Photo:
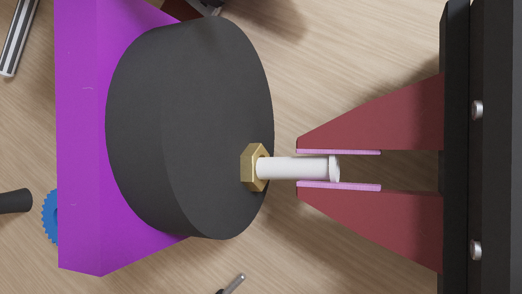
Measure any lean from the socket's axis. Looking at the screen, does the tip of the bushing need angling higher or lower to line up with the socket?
Higher

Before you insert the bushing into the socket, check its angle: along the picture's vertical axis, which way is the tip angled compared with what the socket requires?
Down

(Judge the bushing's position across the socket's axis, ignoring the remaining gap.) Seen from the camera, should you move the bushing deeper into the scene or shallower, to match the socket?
Deeper

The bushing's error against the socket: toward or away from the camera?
Toward
